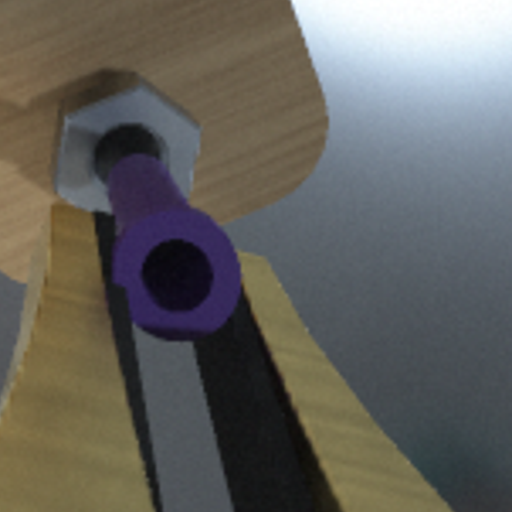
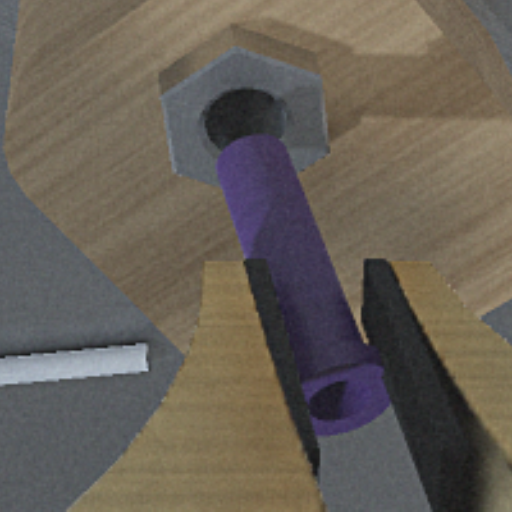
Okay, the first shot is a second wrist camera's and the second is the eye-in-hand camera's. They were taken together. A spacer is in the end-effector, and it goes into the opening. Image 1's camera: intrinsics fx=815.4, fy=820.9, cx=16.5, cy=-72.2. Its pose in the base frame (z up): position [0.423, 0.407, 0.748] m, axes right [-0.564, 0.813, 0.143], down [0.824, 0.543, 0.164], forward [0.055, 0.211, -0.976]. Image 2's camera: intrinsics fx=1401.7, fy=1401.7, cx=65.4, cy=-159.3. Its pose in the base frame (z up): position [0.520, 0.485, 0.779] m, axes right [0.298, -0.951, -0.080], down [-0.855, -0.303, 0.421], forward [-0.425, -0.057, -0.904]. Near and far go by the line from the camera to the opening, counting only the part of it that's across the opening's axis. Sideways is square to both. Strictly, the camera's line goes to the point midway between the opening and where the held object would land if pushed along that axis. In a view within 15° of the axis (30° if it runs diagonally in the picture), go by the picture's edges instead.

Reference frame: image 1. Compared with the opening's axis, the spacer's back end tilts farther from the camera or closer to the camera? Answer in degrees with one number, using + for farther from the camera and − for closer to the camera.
-16
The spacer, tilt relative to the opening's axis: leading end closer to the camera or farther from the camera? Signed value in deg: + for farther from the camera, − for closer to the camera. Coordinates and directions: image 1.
16
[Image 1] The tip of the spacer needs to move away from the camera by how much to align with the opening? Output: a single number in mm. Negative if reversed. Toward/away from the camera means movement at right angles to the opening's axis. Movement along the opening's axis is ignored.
-0.1
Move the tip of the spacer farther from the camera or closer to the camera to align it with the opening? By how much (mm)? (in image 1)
closer, 0.1 mm
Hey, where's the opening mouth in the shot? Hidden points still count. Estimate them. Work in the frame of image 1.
(128, 161)
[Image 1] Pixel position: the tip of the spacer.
(139, 187)
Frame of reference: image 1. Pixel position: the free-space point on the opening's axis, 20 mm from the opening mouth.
(176, 268)
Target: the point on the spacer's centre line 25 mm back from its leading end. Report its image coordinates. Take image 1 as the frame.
(175, 271)
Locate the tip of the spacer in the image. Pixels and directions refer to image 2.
(251, 160)
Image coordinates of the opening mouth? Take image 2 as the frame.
(246, 127)
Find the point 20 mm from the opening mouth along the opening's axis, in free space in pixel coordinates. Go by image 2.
(267, 260)
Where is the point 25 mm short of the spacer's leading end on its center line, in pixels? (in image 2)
(336, 391)
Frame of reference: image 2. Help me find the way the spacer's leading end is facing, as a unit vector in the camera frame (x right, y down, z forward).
[-0.16, -0.56, 0.81]
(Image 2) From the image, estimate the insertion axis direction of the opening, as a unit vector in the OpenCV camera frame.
[0.03, -0.38, 0.92]
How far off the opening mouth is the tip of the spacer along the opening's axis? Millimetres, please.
5.7 mm
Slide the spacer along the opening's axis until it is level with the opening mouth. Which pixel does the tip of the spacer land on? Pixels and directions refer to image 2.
(246, 126)
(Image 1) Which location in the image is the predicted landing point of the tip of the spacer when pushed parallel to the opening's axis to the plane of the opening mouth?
(128, 162)
